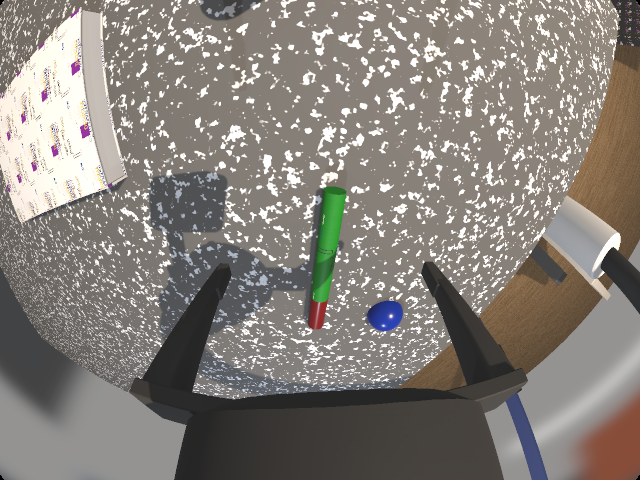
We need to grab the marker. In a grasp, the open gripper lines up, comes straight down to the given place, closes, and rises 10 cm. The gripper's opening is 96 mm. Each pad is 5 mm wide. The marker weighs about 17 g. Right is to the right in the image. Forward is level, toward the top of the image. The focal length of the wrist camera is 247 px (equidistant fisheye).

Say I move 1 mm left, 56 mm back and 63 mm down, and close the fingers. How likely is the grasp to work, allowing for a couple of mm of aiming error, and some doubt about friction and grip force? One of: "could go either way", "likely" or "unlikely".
could go either way

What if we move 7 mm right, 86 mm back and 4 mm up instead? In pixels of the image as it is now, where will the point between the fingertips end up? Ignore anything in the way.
(335, 366)

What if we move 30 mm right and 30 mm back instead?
(380, 309)
